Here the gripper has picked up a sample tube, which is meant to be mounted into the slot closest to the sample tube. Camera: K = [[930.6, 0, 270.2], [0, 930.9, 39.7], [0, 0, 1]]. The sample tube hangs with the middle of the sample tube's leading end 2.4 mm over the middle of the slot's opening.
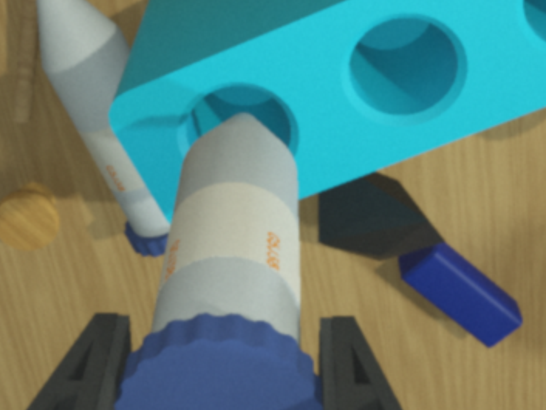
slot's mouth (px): (238, 136)
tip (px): (243, 124)
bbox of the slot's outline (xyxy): [185, 89, 291, 181]
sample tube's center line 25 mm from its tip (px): (238, 182)
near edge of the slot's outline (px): (242, 89)
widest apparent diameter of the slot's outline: 106 px
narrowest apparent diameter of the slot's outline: 91 px
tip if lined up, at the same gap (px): (237, 141)
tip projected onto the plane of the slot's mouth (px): (243, 119)
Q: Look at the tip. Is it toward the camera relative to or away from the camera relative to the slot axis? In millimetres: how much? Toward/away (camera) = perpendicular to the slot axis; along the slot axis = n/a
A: toward, 4.9 mm
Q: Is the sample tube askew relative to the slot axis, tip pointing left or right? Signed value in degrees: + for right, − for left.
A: 0
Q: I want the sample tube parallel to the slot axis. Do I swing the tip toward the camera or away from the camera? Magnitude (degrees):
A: 0°
